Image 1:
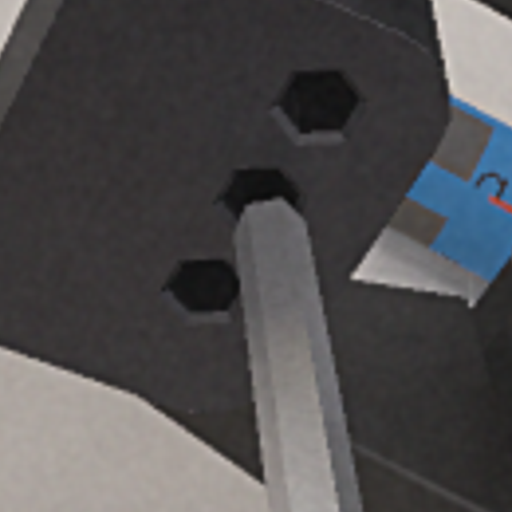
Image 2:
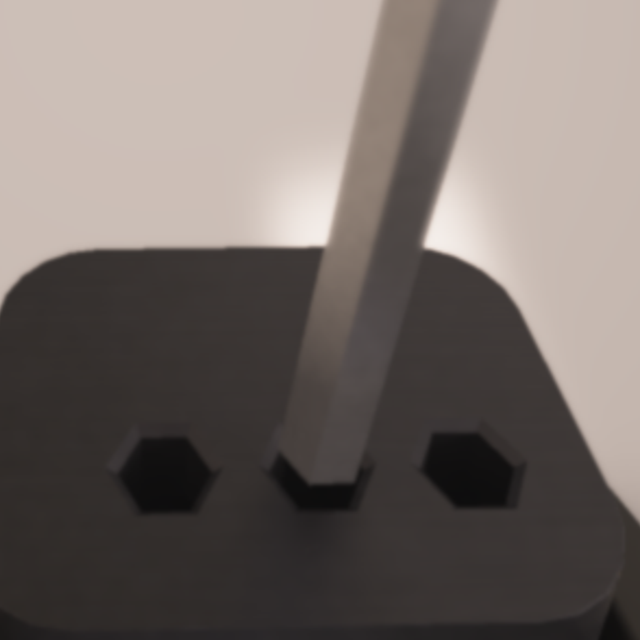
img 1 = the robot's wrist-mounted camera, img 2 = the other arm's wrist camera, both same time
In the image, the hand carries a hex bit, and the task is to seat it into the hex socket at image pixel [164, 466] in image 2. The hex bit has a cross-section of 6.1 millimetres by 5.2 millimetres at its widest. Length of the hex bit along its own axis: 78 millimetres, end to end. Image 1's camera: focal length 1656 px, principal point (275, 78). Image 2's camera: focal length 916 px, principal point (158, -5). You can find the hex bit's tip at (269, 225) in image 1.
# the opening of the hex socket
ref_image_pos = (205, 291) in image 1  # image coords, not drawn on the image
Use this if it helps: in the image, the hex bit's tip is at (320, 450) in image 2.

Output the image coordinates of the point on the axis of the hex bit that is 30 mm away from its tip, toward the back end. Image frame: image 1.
(308, 468)

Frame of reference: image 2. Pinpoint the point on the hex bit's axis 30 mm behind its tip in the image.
(417, 83)

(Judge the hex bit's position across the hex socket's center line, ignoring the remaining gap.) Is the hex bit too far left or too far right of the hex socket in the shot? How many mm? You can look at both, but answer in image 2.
Right, 11 mm

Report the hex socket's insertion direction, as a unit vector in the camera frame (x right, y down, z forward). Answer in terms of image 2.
[0.00, 0.90, 0.43]

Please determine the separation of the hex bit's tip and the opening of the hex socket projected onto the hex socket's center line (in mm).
3 mm

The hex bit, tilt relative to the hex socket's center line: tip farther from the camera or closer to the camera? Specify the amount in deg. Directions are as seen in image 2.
farther, 1°

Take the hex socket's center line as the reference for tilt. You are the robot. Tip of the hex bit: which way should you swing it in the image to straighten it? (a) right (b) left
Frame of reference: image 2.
a

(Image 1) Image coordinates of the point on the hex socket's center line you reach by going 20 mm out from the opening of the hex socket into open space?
(200, 456)

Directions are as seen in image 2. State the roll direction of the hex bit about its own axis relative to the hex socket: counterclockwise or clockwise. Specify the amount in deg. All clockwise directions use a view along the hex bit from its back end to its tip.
counterclockwise, 5°

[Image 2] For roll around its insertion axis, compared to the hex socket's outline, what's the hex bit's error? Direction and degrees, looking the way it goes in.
Counterclockwise 5°

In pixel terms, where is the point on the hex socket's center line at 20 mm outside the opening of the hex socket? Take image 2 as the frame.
(165, 243)

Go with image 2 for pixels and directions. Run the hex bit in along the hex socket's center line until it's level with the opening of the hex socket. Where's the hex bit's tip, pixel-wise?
(317, 474)

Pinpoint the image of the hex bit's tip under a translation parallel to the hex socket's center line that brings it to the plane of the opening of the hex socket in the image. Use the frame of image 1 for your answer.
(268, 207)

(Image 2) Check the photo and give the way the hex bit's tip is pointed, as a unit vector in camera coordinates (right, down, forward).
[-0.09, 0.88, 0.46]

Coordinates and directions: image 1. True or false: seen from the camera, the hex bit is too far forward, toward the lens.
True

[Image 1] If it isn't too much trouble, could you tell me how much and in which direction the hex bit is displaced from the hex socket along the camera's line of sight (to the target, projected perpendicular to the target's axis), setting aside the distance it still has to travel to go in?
9 mm toward the camera
